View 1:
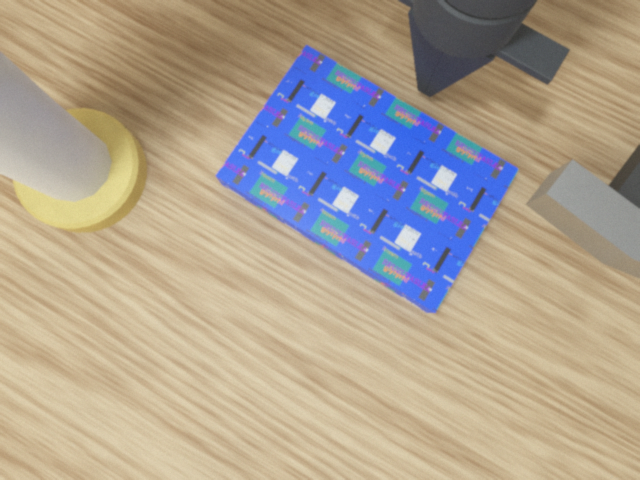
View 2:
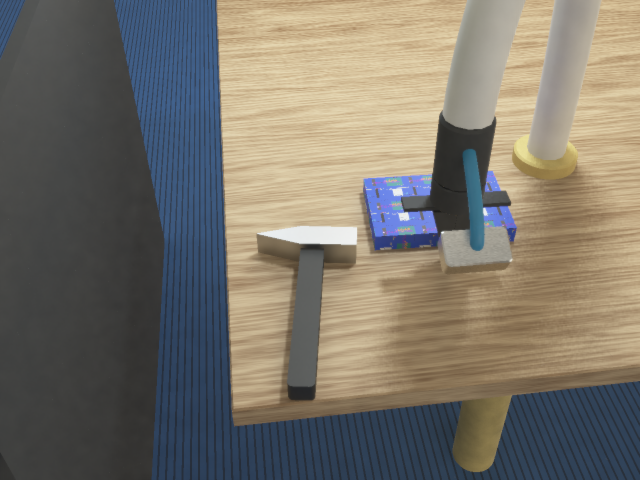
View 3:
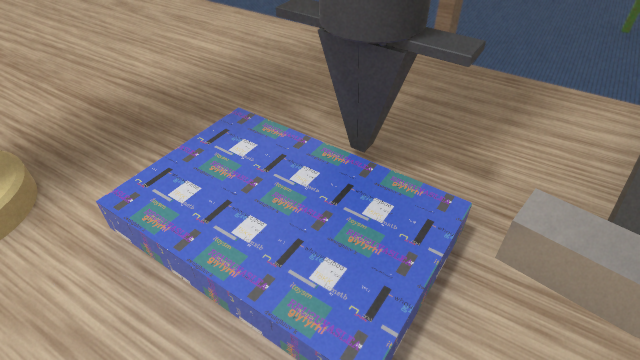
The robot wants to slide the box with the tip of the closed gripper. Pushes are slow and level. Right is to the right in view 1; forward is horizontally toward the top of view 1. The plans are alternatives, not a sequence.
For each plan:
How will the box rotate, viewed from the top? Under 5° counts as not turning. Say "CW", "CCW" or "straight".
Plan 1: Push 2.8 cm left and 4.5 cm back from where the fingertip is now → straight
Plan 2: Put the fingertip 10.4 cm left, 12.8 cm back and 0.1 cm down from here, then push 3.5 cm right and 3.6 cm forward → straight
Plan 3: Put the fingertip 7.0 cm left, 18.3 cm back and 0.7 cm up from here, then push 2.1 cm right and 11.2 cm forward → straight
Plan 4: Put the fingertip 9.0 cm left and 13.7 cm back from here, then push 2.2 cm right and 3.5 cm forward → straight
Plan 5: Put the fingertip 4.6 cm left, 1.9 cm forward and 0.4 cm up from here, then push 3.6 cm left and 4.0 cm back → CCW
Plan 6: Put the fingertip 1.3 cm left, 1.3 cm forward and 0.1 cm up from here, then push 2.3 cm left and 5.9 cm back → straight
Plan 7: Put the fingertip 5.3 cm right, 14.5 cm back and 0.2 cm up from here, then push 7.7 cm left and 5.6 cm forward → straight
